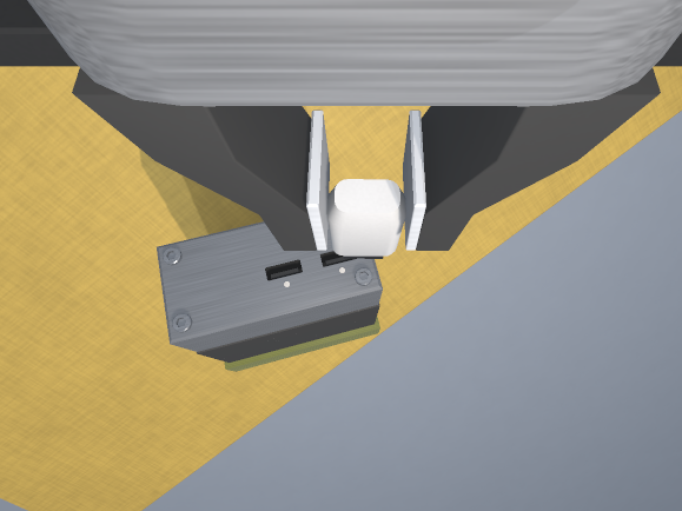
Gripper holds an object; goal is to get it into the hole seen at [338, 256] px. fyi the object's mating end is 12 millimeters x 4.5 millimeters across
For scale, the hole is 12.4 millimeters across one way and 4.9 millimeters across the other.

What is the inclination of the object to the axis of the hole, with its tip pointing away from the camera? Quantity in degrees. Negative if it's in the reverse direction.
0
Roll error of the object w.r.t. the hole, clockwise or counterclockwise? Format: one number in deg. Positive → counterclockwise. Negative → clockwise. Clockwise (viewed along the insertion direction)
-15
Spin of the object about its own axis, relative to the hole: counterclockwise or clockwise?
Clockwise
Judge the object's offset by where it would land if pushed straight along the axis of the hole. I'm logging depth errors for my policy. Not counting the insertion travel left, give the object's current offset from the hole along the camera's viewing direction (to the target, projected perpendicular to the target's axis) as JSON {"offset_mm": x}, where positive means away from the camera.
{"offset_mm": -5.3}
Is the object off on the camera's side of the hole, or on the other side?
the camera's side
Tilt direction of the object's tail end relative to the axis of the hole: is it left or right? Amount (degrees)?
0°
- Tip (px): [363, 251]
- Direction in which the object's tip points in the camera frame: [-0.03, 0.31, 0.95]
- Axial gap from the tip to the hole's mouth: 22.8 mm
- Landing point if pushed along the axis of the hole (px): [361, 270]
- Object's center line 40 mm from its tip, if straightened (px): [367, 199]
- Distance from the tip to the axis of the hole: 9.7 mm
